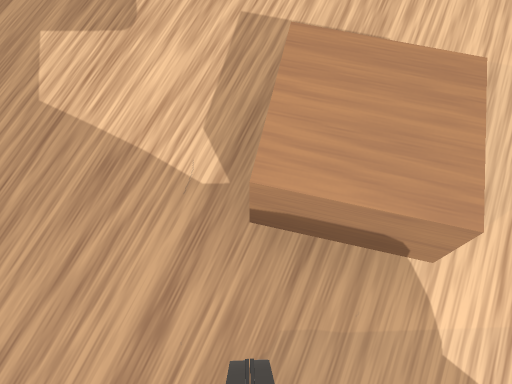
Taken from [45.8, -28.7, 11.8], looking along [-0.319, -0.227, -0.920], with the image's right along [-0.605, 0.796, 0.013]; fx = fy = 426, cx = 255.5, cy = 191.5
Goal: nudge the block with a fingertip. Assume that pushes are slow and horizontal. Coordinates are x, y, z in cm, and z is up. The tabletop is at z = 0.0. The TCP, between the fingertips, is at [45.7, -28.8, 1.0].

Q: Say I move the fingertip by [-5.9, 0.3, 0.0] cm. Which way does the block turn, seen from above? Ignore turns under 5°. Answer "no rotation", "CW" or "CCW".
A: CCW

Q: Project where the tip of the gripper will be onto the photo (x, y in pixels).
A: [387, 192]

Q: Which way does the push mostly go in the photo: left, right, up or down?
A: up

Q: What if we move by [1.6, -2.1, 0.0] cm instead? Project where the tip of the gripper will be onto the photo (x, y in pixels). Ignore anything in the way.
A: [137, 365]

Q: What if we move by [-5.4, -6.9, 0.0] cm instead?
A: [179, 74]

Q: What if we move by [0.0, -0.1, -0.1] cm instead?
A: [245, 362]

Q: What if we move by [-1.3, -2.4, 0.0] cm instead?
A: [206, 260]
